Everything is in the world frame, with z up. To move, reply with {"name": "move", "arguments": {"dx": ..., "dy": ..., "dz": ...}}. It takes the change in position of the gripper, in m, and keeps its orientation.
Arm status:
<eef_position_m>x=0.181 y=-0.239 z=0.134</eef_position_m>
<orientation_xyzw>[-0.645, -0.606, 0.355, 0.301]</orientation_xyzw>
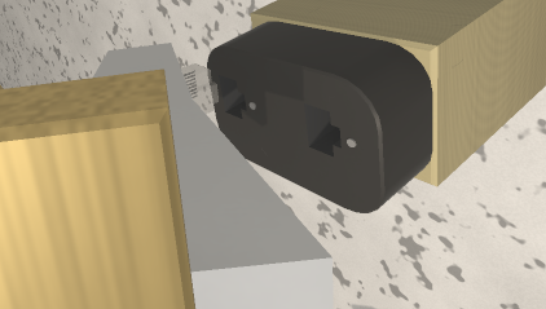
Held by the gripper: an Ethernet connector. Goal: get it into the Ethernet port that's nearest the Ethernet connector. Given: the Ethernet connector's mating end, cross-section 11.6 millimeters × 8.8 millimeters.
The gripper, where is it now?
x=0.181 y=-0.239 z=0.134
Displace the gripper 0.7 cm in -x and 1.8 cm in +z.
{"name": "move", "arguments": {"dx": -0.007, "dy": 0.000, "dz": 0.018}}
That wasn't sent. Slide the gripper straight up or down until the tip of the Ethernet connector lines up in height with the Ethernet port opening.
{"name": "move", "arguments": {"dx": 0.000, "dy": 0.000, "dz": -0.008}}
